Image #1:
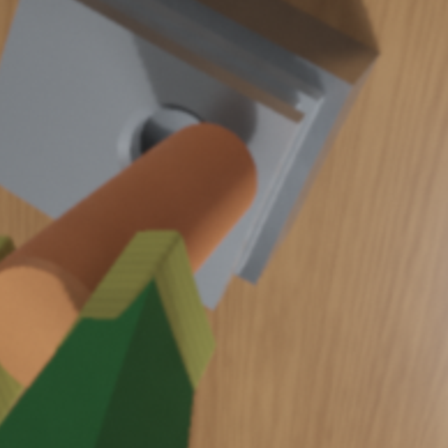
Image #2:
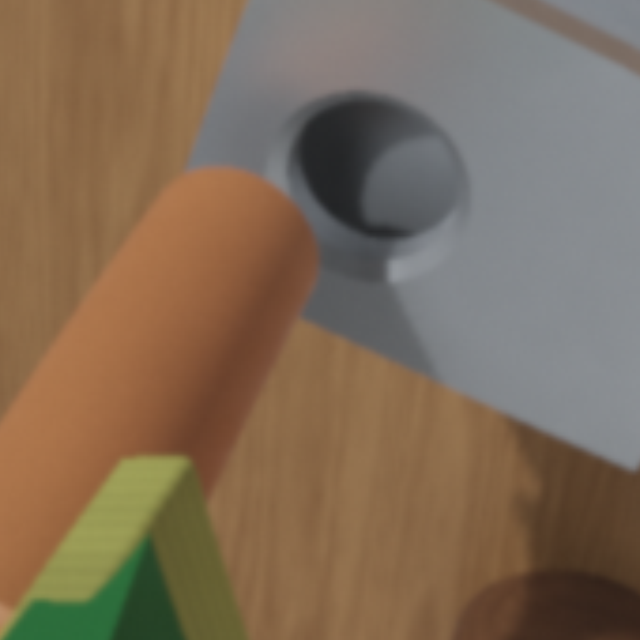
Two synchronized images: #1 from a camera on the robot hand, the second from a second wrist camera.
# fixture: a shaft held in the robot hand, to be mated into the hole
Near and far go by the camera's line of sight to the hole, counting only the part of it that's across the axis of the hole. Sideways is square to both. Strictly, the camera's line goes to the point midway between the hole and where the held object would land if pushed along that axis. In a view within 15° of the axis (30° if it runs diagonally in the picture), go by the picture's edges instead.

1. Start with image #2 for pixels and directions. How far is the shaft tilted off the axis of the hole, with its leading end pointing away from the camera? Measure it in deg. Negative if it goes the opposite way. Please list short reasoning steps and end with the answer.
If it were straight, the shaft would be seen about 36° from end-on
It's seen about 38° from end-on
Its tail end leans 38 - 36 = 2° farther from the camera, so its leading end points closer to the camera
Final answer: -2

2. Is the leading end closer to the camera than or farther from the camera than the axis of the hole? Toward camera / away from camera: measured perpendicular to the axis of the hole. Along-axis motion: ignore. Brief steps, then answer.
Image #2: leading end at (236, 243), hole at (366, 189)
Image #1: leading end at (209, 173), hole at (170, 161)
Let g be the gap along the axis, d the offset away from image #2's camera, and s the offset to the right in image #2
s ≈ -10.1 mm
In image #2 it looks 12.7 mm out along the axis: 0.52 g + 0.85 d + 0.05 s = 12.7
In image #1 it looks -4.5 mm out along the axis: 0.51 g - 0.82 d + 0.26 s = -4.5
Solving: g = 10.7 mm, d = 9.0 mm
Final answer: farther

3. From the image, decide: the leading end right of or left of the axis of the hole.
left

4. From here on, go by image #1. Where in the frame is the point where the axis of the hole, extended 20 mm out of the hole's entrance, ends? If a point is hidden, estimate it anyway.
(130, 195)

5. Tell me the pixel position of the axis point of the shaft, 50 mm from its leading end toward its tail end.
(95, 281)

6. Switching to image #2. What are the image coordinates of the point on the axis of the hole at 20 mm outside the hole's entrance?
(320, 276)

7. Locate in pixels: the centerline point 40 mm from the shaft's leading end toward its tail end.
(101, 471)

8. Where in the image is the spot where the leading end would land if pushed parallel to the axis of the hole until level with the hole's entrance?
(264, 200)

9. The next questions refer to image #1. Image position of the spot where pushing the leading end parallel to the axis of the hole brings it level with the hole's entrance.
(227, 156)

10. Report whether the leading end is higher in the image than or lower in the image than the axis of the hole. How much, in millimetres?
higher, 0.9 mm

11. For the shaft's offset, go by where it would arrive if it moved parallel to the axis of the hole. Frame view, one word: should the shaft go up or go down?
down

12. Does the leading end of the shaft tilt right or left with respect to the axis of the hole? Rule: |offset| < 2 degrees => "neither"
neither

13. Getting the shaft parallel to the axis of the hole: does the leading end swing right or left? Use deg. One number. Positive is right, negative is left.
+1
